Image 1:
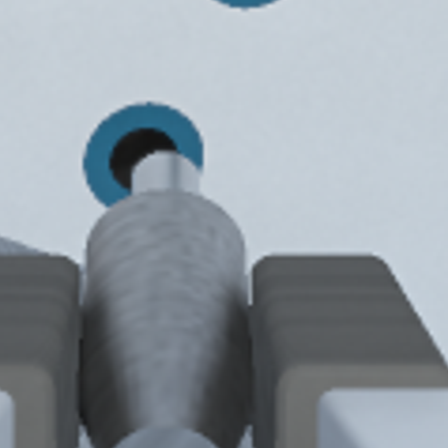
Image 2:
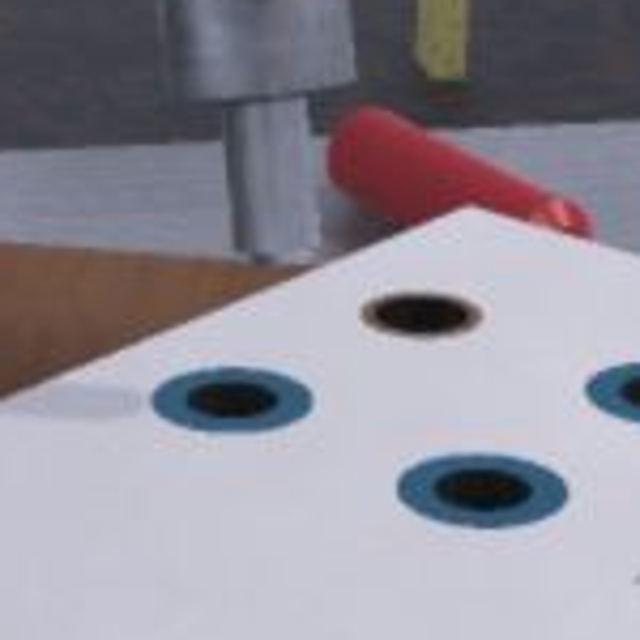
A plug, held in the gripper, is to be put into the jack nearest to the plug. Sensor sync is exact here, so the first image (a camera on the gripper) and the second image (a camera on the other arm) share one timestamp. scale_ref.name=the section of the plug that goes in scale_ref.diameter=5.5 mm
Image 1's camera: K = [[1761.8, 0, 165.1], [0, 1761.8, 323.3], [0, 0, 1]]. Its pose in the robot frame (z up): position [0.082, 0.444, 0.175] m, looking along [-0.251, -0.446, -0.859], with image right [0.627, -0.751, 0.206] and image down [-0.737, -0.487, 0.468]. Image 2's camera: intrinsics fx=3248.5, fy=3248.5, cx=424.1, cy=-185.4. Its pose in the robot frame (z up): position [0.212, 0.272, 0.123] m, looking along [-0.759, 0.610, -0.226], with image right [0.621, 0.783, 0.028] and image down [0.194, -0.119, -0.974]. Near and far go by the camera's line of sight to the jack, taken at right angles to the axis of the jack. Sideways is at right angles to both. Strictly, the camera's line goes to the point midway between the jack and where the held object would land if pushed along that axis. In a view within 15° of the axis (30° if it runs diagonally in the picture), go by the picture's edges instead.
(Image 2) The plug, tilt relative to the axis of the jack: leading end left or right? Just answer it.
Right
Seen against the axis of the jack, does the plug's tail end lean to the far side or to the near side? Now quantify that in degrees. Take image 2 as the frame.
Far side, 14 degrees
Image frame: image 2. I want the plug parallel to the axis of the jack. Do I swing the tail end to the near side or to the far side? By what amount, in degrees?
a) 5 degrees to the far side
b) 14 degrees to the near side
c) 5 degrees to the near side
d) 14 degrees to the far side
b
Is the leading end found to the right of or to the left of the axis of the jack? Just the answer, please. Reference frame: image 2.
Right
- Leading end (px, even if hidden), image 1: [165, 175]
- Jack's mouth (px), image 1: [143, 160]
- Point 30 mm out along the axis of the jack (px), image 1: [226, 324]
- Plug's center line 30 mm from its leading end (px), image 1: [165, 424]
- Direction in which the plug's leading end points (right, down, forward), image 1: [0.00, -0.62, 0.79]
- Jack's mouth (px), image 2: [232, 400]
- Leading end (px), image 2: [277, 260]
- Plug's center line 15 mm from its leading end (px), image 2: [255, 25]
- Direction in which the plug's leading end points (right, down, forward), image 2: [0.09, 1.00, -0.01]
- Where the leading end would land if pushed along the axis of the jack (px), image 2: [275, 404]
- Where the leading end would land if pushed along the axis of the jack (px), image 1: [141, 129]
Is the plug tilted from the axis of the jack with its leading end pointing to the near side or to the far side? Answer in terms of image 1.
Near side
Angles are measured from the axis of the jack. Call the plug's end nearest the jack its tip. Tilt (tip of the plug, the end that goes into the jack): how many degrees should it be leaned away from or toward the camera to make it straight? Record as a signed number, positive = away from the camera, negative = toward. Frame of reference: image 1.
4°
